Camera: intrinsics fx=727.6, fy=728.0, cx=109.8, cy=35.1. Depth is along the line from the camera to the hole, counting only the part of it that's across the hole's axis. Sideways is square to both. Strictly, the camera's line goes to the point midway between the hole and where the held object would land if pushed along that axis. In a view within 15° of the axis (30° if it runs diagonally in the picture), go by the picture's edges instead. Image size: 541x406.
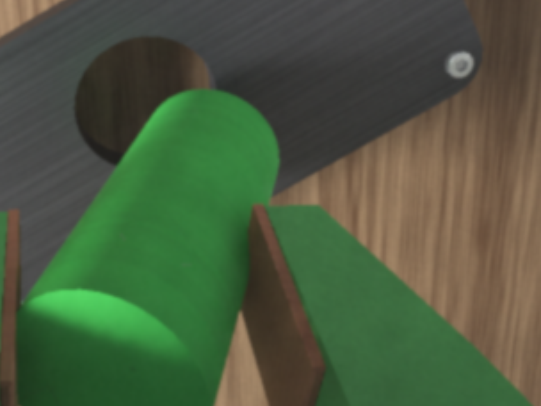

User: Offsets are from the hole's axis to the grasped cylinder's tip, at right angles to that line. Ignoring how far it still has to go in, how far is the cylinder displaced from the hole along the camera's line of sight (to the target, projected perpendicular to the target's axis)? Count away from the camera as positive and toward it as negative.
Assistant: +7.8 mm
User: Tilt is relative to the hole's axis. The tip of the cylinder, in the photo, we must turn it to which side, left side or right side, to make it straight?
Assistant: left
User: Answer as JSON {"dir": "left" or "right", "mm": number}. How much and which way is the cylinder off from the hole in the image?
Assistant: {"dir": "right", "mm": 6.7}
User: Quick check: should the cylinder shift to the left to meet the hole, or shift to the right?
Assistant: It should shift to the left.
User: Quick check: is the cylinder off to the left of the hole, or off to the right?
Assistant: It's off to the right.
